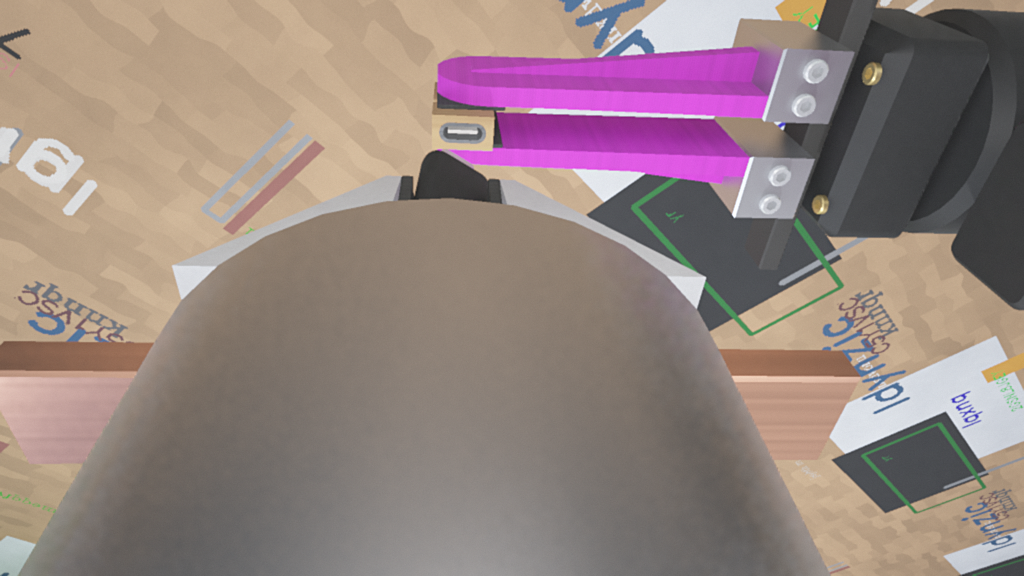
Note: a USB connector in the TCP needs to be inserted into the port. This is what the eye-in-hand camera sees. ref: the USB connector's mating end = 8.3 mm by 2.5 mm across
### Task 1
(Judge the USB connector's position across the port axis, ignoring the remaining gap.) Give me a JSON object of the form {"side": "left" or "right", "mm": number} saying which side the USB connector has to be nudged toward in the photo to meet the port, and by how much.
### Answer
{"side": "right", "mm": 1.3}
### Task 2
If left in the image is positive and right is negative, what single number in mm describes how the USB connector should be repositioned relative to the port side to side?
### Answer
-1.3 mm
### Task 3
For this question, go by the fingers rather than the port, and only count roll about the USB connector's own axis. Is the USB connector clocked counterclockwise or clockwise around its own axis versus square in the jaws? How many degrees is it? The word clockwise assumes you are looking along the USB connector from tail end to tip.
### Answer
30° clockwise
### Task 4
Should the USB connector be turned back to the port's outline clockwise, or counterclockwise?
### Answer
counterclockwise
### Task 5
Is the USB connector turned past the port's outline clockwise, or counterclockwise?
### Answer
clockwise
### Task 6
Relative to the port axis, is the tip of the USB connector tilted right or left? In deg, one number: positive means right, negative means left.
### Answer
3
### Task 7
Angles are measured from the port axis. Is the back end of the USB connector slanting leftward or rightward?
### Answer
It slants leftward.
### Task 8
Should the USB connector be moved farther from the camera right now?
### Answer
No
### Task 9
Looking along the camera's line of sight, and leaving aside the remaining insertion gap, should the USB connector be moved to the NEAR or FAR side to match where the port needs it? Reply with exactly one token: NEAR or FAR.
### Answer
NEAR
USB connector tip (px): x=456, y=160
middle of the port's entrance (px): x=462, y=133
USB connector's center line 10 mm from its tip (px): x=454, y=181
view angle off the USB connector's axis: 25°
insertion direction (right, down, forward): [-0.06, -0.58, 0.81]
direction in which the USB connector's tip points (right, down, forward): [-0.01, -0.58, 0.82]
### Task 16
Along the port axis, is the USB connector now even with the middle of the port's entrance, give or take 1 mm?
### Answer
no
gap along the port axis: 9.4 mm
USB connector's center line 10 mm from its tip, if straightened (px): x=456, y=181
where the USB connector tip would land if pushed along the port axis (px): x=457, y=143
